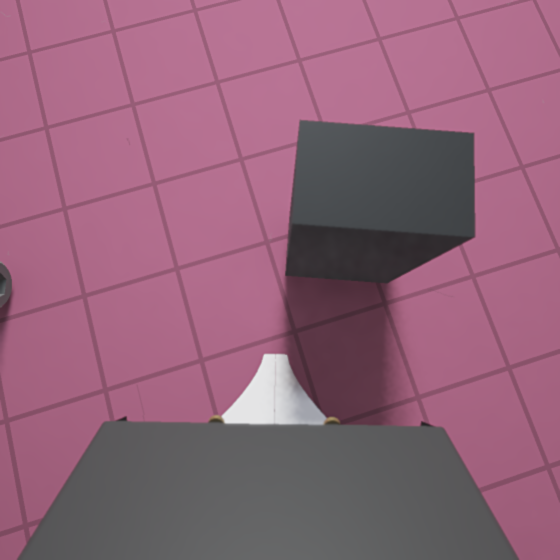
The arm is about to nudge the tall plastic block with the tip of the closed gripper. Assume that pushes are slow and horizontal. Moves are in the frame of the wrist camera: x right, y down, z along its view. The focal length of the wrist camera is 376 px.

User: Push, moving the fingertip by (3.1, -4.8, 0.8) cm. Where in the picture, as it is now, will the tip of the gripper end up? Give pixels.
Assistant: (339, 255)

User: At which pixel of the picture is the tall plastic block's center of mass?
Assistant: (354, 222)

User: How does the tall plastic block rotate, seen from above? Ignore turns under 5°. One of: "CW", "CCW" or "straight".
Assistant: straight

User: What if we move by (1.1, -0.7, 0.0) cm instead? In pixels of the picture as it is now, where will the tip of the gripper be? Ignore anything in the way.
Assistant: (298, 342)

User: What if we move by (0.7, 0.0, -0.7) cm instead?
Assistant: (291, 361)

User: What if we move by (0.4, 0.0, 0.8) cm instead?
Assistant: (283, 354)
